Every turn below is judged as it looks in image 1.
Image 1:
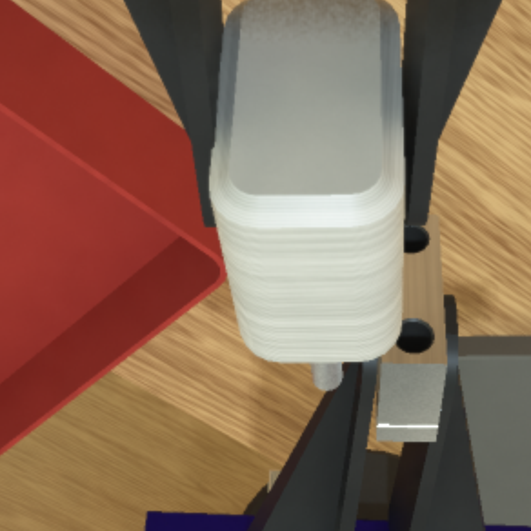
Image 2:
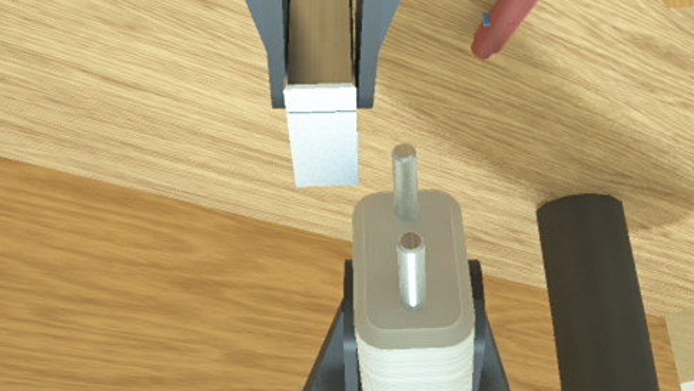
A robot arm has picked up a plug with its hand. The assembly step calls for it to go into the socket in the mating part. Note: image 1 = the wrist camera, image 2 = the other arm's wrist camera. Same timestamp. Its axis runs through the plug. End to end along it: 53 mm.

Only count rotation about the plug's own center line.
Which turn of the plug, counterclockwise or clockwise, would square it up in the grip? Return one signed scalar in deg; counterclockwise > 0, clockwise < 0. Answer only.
2
